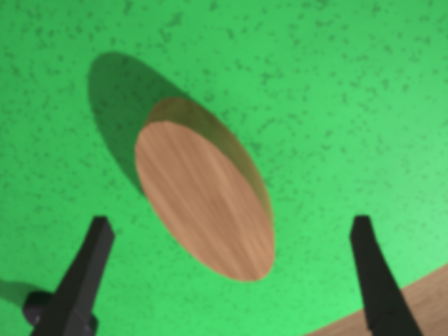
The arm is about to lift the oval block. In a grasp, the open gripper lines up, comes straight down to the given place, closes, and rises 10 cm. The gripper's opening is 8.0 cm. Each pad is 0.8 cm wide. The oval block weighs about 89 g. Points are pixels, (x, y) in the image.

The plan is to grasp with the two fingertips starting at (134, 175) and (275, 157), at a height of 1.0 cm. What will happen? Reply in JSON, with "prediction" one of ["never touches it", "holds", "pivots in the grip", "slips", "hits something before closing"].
{"prediction": "holds"}
